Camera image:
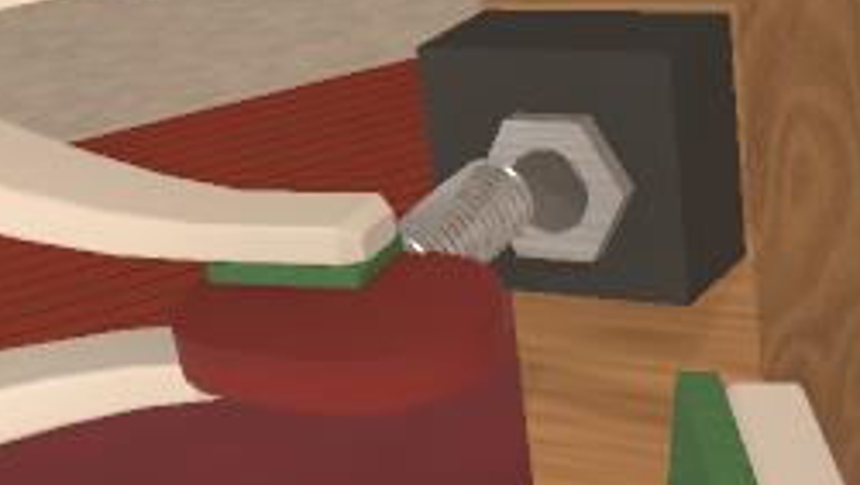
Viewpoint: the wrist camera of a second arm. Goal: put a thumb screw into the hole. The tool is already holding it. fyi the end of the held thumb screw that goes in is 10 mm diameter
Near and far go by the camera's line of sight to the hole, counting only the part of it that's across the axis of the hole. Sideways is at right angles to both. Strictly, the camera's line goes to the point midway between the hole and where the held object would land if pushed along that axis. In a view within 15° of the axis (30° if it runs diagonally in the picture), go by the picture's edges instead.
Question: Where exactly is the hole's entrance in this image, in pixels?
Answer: [548, 191]

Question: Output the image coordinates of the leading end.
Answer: [496, 198]

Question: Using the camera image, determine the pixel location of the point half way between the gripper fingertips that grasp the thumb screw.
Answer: [388, 300]

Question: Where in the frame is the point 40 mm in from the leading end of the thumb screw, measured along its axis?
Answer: [297, 358]

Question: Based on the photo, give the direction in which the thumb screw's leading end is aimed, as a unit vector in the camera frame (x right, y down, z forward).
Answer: [0.54, -0.46, 0.70]

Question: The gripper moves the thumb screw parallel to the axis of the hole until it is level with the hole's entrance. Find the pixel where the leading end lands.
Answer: [541, 166]

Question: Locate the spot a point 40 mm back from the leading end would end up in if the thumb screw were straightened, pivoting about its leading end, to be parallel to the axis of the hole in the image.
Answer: [300, 333]

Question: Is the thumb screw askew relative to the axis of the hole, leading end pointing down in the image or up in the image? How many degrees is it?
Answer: up, 2.6°

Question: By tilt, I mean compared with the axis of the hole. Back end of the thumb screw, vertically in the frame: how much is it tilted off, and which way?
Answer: 2.6°, down

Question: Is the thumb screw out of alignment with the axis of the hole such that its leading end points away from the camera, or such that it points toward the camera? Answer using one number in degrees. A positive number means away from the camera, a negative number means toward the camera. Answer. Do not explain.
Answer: -3.4

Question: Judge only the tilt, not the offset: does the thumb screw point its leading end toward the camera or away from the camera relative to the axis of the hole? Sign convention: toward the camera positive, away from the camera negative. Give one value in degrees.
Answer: +3.4
